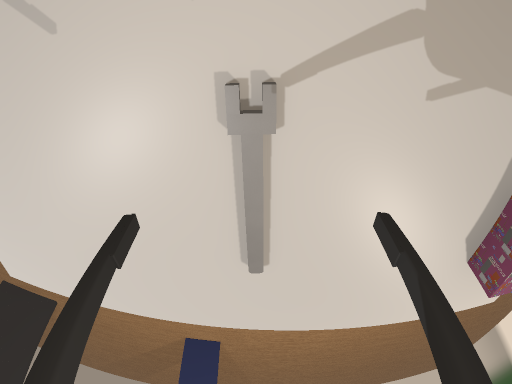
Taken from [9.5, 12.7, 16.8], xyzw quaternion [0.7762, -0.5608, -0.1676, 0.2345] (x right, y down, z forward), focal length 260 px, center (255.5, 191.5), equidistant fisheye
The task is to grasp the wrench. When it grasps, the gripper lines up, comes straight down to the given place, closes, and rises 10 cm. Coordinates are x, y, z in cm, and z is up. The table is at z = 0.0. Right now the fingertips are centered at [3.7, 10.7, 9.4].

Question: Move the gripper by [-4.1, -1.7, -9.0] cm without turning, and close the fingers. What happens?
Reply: It's held firmly, and lifts cleanly.

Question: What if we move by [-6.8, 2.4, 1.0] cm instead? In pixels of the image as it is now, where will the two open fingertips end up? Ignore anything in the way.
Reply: [96, 305] and [261, 320]

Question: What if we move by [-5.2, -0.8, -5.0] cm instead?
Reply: [172, 232] and [313, 232]
